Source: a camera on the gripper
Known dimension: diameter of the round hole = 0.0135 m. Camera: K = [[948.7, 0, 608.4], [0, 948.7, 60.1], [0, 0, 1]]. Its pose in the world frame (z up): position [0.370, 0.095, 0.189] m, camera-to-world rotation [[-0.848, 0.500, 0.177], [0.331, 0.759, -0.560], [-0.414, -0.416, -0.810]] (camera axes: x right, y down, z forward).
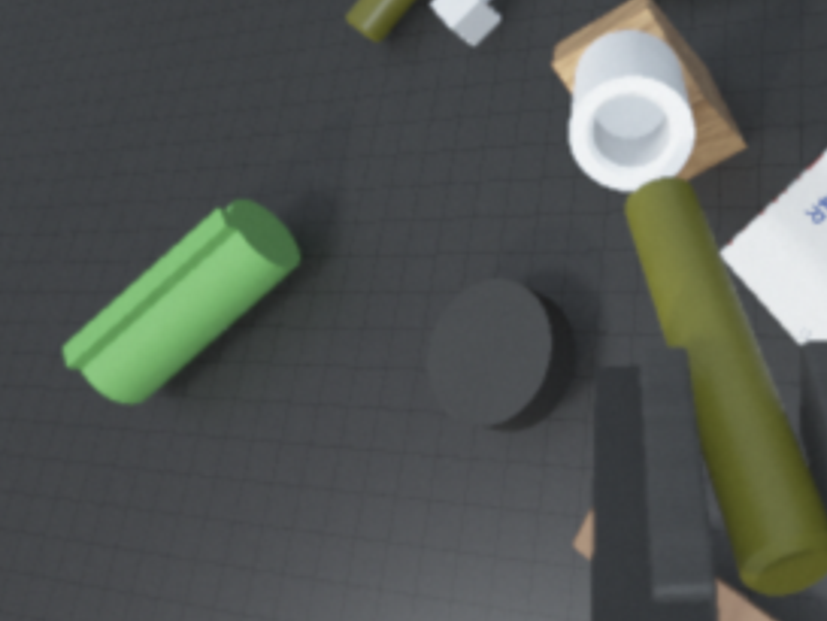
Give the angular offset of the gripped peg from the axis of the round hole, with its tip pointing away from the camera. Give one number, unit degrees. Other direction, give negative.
-17
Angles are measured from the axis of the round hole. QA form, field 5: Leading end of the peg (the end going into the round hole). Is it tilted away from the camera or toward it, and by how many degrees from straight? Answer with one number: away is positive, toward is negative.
-17°
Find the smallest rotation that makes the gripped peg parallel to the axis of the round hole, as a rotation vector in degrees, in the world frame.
[19, 1, -2]
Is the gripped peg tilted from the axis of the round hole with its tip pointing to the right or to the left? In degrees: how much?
10° left
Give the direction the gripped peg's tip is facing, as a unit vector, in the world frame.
[0.03, -0.94, -0.33]
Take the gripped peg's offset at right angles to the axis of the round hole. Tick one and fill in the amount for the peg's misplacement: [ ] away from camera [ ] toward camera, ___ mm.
Away from camera, 9.3 mm
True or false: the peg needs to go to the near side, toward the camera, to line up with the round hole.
True
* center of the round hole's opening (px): (632, 134)
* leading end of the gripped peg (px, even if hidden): (658, 198)
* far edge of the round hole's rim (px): (635, 170)
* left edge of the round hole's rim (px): (592, 137)
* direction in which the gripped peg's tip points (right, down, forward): [-0.20, -0.56, 0.80]
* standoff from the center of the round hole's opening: 5.9 mm
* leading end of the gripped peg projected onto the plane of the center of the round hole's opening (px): (656, 182)
